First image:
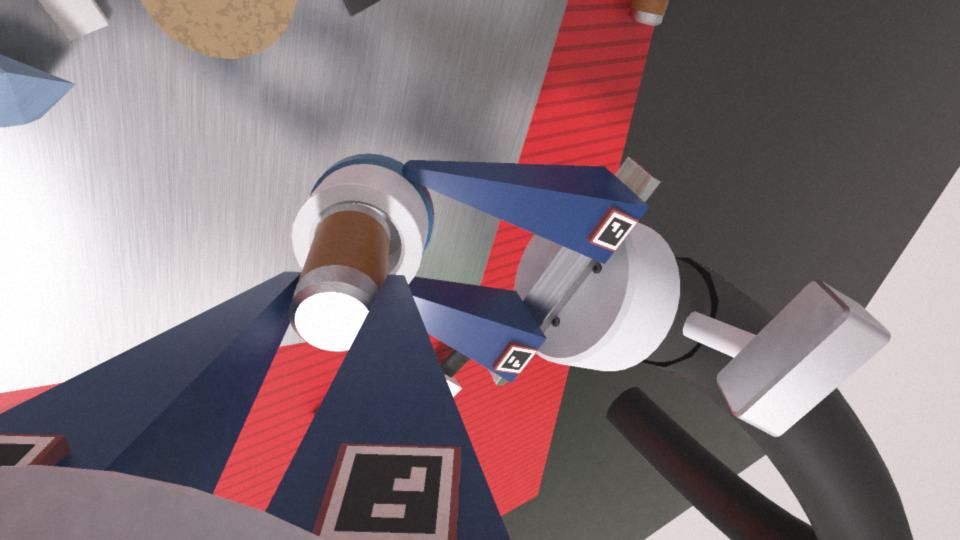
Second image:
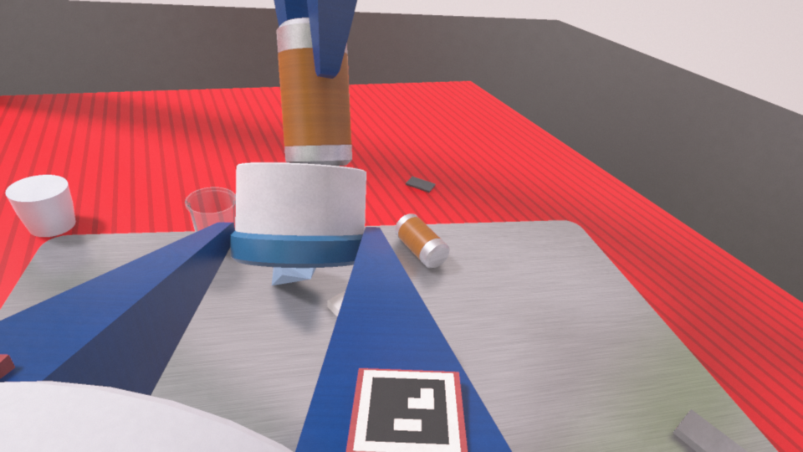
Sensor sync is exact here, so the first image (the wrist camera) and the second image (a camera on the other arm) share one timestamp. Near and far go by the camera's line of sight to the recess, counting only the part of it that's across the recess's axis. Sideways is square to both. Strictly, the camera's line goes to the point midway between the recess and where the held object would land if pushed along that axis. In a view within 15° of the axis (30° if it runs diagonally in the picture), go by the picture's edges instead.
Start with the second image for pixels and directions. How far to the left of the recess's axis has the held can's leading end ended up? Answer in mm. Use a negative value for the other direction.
-5.6

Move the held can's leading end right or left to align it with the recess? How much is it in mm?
5.6 mm left

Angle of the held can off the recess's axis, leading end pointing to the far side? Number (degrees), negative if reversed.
7

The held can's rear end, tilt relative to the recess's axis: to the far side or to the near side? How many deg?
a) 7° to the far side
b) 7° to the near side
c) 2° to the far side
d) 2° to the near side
b

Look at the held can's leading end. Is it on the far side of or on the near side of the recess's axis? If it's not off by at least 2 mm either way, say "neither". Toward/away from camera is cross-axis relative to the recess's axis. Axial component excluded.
neither

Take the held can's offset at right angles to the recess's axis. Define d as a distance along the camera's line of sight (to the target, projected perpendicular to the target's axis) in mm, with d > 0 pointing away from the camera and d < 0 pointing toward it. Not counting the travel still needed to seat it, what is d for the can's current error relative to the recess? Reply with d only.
1.6

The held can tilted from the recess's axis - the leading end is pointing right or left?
right

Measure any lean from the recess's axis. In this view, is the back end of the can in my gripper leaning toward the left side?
Yes

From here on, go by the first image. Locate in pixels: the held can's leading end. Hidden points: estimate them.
(355, 232)

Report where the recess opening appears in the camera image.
(357, 246)

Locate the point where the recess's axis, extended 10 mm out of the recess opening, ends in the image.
(350, 259)

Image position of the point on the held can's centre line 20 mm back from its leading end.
(347, 265)

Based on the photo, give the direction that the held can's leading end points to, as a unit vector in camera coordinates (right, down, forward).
[-0.08, -0.55, 0.83]

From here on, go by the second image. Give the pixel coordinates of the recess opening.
(303, 169)

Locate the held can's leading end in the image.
(319, 165)

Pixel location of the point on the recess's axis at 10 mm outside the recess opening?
(304, 140)

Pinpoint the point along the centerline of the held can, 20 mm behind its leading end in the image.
(316, 108)

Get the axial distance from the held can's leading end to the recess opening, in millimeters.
1.6

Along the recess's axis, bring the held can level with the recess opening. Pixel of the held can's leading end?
(319, 170)

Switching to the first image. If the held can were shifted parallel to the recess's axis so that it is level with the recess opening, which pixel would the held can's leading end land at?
(356, 230)
